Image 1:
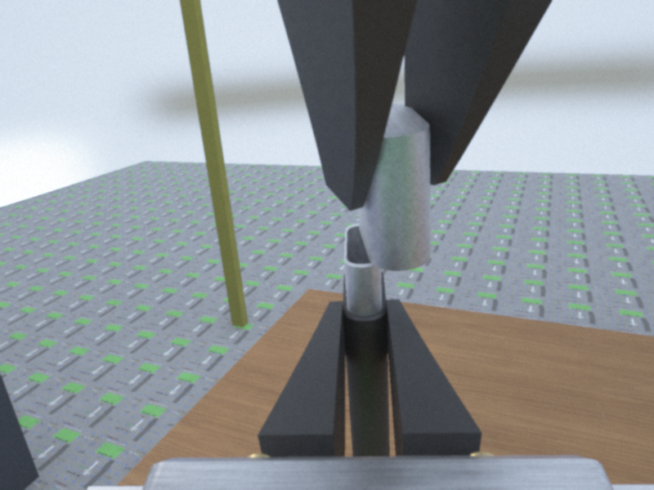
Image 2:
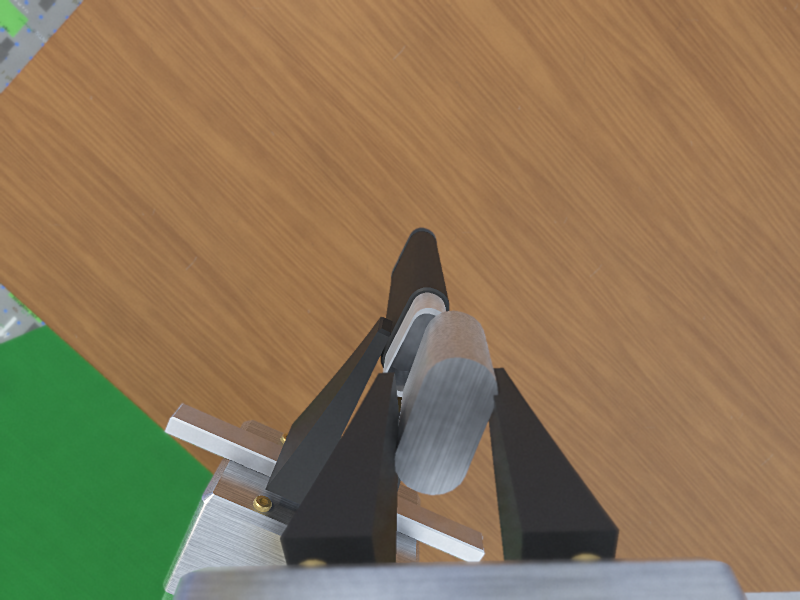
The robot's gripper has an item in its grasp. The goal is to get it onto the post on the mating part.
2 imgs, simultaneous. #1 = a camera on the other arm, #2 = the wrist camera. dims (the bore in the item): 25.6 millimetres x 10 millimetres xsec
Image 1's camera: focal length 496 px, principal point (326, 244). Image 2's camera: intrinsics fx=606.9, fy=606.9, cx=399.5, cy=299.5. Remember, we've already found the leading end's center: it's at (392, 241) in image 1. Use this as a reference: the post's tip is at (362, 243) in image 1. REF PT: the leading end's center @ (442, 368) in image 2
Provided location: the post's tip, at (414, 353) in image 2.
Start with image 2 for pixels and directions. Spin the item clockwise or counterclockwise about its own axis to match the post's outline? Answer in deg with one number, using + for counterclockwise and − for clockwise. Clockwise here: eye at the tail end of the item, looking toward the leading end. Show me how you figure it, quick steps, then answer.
Across its leading end, its midline runs from (414, 358) to (471, 377)
Matched to the post, that would run from (416, 355) to (469, 381)
So it's rolled about 7° counterclockwise
Final answer: -7
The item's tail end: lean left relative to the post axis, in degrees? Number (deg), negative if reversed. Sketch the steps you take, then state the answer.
Leading end at (442, 368)
30 mm back along its center line: (444, 425)
If it were straight, that would be at (450, 426)
The difference has a component of 5.4 px left
At about 5.09 px/mm, that's 5.4 / 5.09 = 1.1 mm
Its tail end leans asin(1.1 / 30) = 2° that way, so its leading end points right
Final answer: +2
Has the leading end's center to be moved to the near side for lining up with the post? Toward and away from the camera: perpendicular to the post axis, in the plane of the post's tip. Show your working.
Image 2: leading end at (442, 368), post at (414, 353)
Image 1: leading end at (392, 241), post at (362, 243)
Let g be the gap along the axis, d the offset away from image 2's camera, and s the offset to the right in image 2
s ≈ 6.6 mm
In image 2 it looks 3.7 mm out along the axis: 0.36 g + 0.93 d - 0.06 s = 3.7
In image 1 it looks 0.2 mm out along the axis: 0.89 g - 0.4 d + 0.23 s = 0.2
Solving: g = 0.4 mm, d = 4.2 mm
Final answer: yes
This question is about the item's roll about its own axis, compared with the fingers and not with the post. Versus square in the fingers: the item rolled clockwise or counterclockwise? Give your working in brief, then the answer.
Across its leading end, its midline runs from (414, 358) to (471, 377)
Square in the fingers, that would run from (413, 369) to (473, 367)
So it's rolled about 22° clockwise
Final answer: clockwise
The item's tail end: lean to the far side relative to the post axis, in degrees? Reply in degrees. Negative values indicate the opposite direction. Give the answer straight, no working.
0
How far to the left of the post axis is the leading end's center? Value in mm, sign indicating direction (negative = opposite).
-6.6
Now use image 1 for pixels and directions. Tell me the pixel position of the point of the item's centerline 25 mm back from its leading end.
(387, 145)
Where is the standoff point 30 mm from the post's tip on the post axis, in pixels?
(356, 126)
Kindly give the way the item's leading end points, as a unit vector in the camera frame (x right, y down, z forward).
[0.11, 0.88, 0.46]
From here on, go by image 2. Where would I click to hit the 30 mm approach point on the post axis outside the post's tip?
(415, 408)
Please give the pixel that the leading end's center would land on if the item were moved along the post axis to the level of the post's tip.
(442, 367)
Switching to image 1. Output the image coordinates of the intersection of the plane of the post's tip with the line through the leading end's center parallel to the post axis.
(392, 242)
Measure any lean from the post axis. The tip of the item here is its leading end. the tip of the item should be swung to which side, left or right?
left
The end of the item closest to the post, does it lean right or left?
It leans right.
